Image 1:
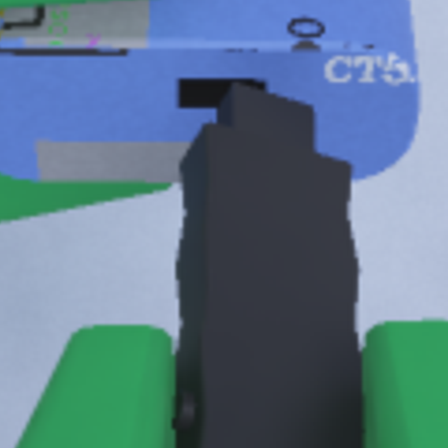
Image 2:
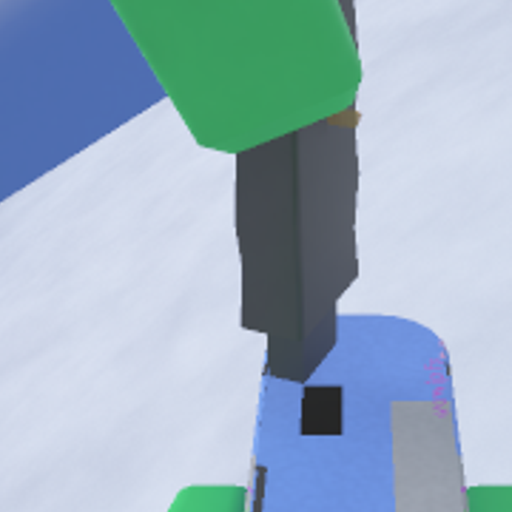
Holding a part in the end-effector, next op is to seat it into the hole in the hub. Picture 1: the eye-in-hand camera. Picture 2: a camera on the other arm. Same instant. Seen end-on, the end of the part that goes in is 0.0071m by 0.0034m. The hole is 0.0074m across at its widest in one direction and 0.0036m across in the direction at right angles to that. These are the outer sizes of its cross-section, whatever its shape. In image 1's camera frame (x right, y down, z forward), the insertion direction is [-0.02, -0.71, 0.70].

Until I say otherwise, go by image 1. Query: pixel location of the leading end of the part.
(265, 106)
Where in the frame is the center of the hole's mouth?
(222, 94)
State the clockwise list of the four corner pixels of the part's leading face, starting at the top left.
(232, 80), (314, 105), (296, 131), (216, 107)
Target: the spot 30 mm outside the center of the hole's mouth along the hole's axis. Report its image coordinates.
(217, 409)
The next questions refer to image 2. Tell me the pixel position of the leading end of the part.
(303, 360)
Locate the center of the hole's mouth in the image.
(322, 410)
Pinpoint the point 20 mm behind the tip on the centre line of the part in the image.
(298, 152)
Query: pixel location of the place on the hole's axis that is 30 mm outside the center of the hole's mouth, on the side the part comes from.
(316, 83)
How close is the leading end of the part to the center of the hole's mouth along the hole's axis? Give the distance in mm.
3 mm
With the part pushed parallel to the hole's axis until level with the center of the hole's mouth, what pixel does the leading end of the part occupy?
(304, 387)
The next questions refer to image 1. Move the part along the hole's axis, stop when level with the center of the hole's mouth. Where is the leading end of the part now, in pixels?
(264, 80)
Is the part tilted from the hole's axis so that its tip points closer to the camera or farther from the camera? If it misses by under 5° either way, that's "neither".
neither
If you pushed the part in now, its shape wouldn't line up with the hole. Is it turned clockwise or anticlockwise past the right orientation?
It's turned clockwise past it.
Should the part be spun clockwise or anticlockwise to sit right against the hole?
anticlockwise
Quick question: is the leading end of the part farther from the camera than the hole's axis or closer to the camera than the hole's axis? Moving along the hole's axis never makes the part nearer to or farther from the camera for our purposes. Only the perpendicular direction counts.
closer
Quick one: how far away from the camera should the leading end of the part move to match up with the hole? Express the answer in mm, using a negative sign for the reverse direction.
2
